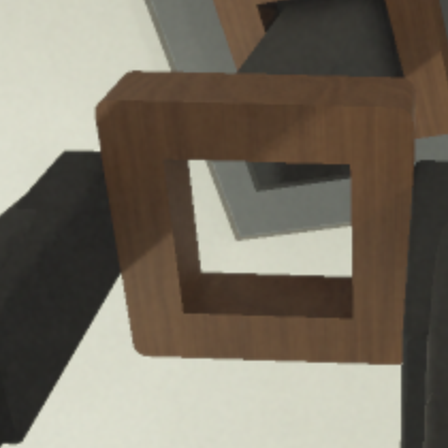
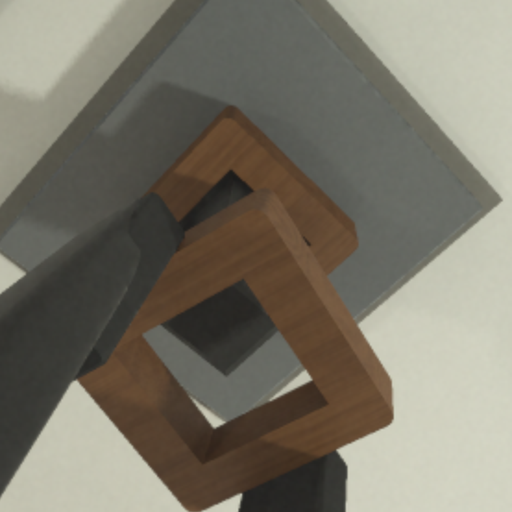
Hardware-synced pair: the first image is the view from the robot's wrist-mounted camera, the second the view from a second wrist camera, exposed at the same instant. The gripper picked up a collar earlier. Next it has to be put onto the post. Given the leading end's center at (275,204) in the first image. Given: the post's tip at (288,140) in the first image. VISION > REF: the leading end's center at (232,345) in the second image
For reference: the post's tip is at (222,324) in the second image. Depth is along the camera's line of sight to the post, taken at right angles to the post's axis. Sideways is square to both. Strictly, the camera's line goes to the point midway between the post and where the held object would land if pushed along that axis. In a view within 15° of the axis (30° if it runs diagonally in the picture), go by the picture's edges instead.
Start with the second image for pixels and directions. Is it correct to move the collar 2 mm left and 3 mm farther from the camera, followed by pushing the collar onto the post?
Not yet. Swing the collar's back end 5° right and 2° farther from the camera, pivoting on its leading end. Twist it 14° counterclockwise, as seen from its back end. Then make that move, and slide it straight on.
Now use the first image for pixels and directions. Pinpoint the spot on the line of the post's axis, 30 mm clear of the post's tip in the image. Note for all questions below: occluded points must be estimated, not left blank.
(231,247)
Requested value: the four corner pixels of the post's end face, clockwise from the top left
(231,106), (319,92), (343,174), (259,186)
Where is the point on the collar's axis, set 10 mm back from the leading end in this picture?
(263,239)
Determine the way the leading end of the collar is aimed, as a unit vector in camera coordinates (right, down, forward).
[0.04, -0.48, 0.87]
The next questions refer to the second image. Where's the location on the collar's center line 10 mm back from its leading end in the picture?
(222,375)
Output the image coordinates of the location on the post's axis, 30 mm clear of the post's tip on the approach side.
(206,421)
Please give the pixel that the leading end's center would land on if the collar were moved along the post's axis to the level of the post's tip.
(237,310)
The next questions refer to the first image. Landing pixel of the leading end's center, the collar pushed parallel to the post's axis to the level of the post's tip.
(295,163)
